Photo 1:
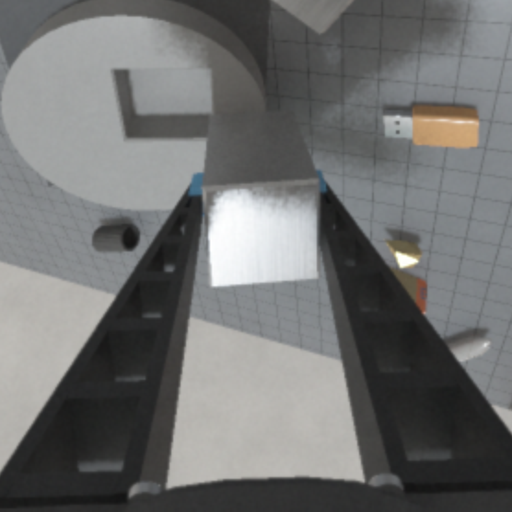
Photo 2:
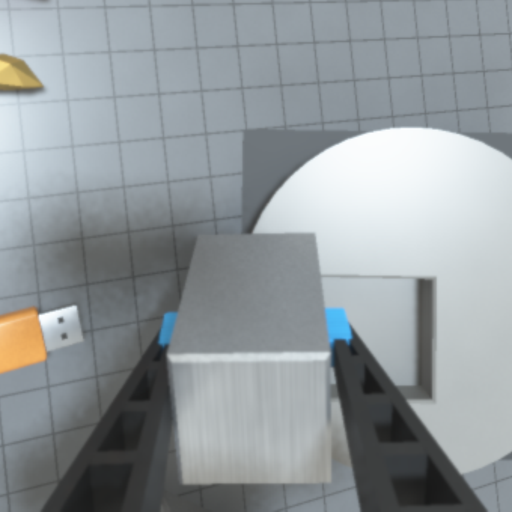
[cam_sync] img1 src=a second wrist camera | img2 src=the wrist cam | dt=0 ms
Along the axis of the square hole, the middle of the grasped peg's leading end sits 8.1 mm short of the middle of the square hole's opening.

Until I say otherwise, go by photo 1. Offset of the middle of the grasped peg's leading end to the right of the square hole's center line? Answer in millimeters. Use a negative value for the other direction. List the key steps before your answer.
Tip at x=253, y=149, square hole at x=166, y=106
Gap along the axis ≈ 8.1 mm
Pushed straight in, it lands at x=252, y=137
Its miss has a component of 87.9 px right
Scale that way ≈ 2.25 px/mm
Offset = 87.9 / 2.25 = 39.1 mm
So: 39.1

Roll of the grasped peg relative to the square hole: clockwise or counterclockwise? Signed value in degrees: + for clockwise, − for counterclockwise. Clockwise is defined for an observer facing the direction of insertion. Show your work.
Across its tip, its midline runs from x=215, y=152 to x=290, y=147
Matched to the square hole, that would run from x=214, y=150 to x=290, y=148
So it's rolled about 3° counterclockwise
So: -3

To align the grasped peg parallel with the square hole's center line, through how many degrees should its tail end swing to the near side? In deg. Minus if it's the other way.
-21

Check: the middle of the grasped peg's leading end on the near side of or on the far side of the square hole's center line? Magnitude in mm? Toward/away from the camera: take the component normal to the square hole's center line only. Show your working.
Photo 1: tip at x=253, y=149, square hole at x=166, y=106
Photo 2: tip at x=258, y=283, square hole at x=373, y=338
Let g be the gap along the axis, d the offset away from photo 1's camera, and s the offset to the right in photo 1
s ≈ 39.1 mm
In photo 1 it looks 12.9 mm out along the axis: 0.66 g + 0.75 d - 0.11 s = 12.9
In photo 2 it looks -33.2 mm out along the axis: 0.28 g - 0.75 d - 0.6 s = -33.2
Solving: g = 7.9 mm, d = 15.9 mm
So: far side, 15.9 mm
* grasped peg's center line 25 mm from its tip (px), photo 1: x=256, y=176
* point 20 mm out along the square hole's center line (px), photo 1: x=160, y=139
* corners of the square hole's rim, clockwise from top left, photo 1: x=112, y=70, x=210, y=69, x=213, y=139, x=125, y=140
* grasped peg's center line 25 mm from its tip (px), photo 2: x=256, y=328
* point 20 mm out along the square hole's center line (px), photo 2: x=383, y=355
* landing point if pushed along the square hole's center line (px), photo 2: x=259, y=279
